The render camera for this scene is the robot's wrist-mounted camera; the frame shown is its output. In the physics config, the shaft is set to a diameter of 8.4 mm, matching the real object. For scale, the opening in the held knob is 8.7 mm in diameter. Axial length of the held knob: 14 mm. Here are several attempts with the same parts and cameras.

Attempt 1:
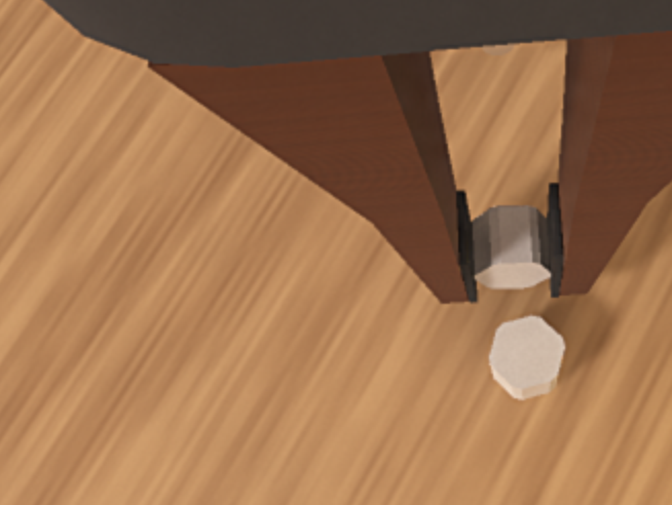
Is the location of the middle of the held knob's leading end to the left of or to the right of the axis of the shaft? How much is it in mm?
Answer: 0.0 mm

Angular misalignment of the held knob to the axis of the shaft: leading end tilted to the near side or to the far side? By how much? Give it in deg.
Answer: 0°

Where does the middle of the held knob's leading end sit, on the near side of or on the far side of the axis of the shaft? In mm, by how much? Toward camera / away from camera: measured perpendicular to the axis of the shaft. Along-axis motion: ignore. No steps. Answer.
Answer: near side, 0.1 mm

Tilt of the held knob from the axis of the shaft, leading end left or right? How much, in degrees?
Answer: 0°

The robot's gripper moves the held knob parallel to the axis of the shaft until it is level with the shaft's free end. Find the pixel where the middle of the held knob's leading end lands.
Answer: (497, 44)

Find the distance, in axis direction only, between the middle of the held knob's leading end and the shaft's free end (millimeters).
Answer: 47.6 mm

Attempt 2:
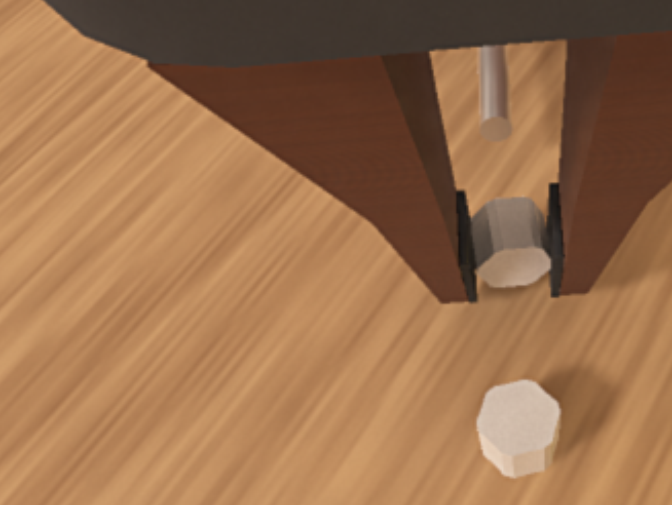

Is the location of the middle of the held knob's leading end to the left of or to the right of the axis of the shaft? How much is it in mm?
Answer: right, 1.4 mm

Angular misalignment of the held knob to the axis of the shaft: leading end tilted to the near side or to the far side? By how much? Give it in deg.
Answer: near side, 5°

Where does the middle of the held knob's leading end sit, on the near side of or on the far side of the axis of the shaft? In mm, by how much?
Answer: 0.0 mm

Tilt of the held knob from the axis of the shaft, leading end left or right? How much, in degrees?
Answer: left, 7°

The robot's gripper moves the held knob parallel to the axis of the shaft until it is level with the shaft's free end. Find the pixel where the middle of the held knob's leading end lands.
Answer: (501, 129)

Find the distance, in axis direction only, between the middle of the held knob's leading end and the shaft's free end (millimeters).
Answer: 29.1 mm

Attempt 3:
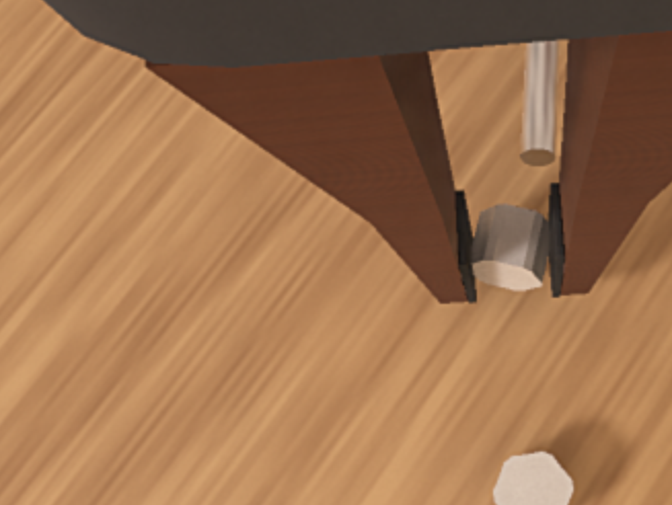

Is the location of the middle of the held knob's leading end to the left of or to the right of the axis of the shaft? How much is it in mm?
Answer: left, 4.3 mm

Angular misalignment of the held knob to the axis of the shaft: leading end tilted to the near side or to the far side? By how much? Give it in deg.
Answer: 0°

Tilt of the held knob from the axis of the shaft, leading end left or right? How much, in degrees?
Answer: right, 9°

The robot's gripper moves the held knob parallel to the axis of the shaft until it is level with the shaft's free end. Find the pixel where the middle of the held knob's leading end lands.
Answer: (520, 156)

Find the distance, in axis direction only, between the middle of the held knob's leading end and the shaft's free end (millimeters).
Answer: 16.6 mm

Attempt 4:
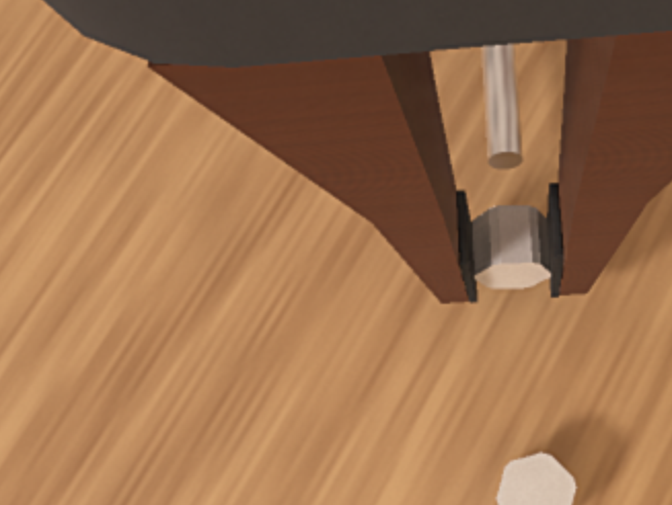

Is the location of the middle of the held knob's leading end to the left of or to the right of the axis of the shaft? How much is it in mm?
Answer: 0.0 mm

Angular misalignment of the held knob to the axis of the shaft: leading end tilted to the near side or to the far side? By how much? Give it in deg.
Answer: 0°

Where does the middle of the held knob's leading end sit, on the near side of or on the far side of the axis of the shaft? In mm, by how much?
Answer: 0.0 mm

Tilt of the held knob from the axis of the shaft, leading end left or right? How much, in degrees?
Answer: 0°

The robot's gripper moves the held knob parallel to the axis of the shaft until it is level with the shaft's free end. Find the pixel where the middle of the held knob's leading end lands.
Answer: (505, 160)

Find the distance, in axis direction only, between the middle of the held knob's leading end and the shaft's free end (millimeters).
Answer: 15.4 mm

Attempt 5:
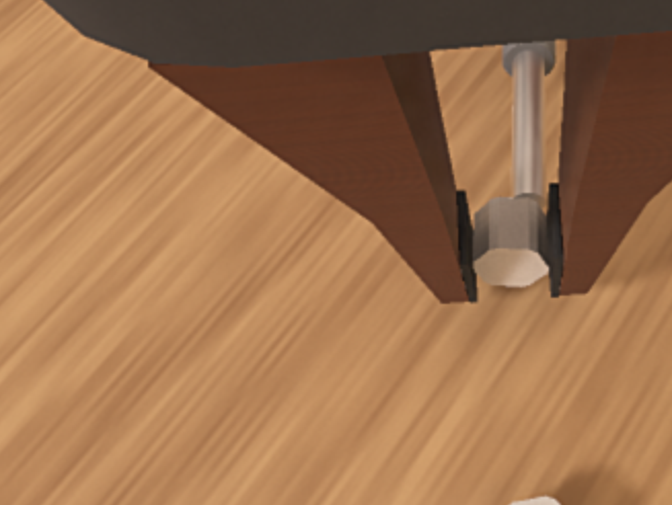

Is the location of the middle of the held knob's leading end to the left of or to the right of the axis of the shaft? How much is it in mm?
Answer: left, 4.0 mm

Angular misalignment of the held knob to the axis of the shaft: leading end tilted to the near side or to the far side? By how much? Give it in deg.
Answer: 0°

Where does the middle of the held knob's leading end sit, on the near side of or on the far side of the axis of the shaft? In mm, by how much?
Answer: near side, 0.5 mm

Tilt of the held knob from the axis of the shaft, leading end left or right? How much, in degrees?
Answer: 0°

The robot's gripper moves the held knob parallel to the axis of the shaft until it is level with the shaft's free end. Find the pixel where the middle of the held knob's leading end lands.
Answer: (511, 202)

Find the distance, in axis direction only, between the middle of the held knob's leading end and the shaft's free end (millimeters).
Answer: 4.4 mm

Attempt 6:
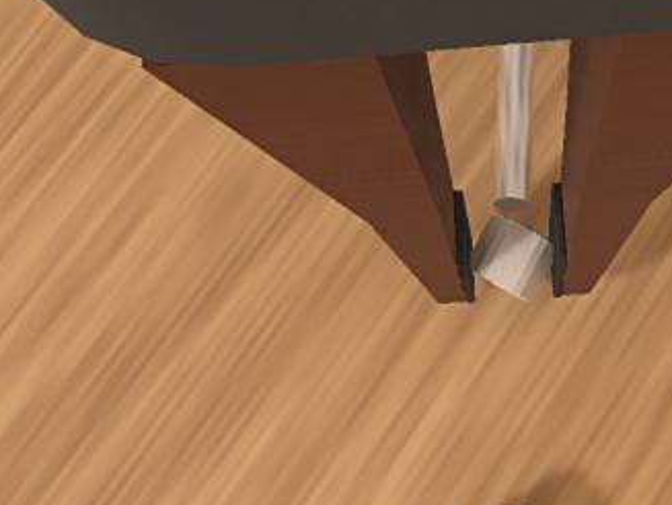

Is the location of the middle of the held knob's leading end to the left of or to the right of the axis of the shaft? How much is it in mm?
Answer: right, 3.6 mm

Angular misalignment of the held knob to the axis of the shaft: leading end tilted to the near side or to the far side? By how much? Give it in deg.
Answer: near side, 14°

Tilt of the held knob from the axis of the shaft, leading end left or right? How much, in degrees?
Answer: right, 26°

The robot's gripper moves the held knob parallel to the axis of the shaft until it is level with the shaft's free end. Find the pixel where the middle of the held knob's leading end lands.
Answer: (526, 205)

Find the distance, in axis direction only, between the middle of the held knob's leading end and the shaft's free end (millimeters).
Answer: 6.3 mm

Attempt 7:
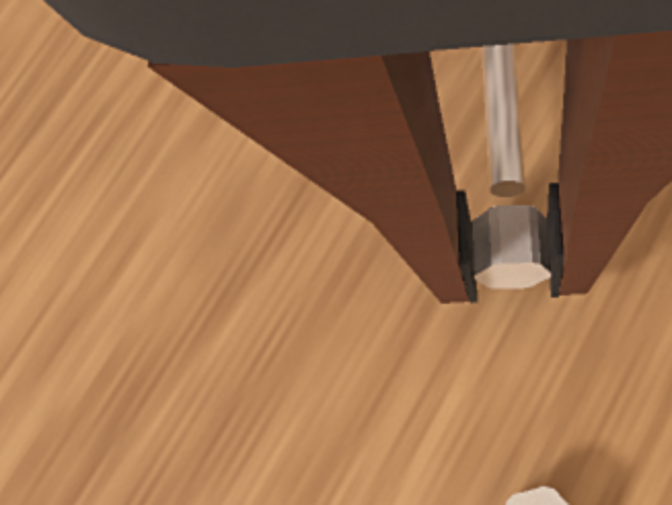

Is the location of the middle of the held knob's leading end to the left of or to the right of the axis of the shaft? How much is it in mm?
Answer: 0.0 mm

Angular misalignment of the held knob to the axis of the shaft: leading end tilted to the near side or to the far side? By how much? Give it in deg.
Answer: 0°

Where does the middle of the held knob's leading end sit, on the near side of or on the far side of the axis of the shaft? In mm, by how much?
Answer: 0.0 mm

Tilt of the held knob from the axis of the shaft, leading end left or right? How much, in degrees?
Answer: 0°

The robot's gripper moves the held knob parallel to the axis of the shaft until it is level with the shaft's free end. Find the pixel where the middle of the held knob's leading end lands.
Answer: (507, 189)

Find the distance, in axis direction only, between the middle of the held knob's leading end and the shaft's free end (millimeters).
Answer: 8.0 mm

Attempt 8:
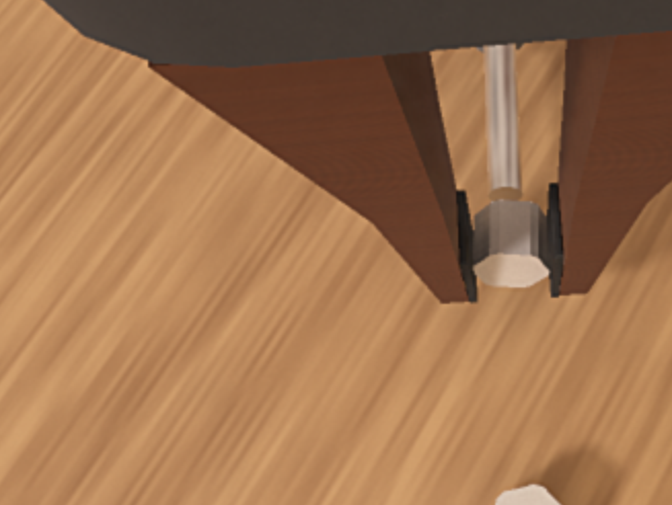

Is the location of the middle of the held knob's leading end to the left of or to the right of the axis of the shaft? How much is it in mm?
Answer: right, 1.2 mm

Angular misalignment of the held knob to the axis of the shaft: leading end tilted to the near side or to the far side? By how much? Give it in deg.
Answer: far side, 4°

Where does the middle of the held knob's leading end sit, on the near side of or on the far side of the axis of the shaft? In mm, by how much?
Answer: near side, 3.7 mm

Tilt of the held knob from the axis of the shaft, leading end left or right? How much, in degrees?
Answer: right, 3°

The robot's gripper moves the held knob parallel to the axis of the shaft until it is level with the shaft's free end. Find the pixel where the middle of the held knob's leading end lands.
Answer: (510, 187)

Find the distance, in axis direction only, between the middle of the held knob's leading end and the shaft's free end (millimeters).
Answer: 8.1 mm
